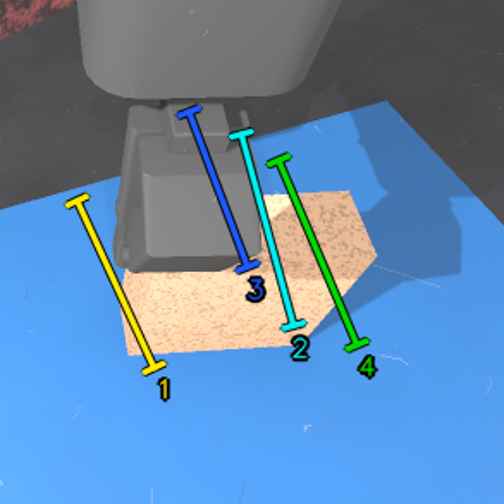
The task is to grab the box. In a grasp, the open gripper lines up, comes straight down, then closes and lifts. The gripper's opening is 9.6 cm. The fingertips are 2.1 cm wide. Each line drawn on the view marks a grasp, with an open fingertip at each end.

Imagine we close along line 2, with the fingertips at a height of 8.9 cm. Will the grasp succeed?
No
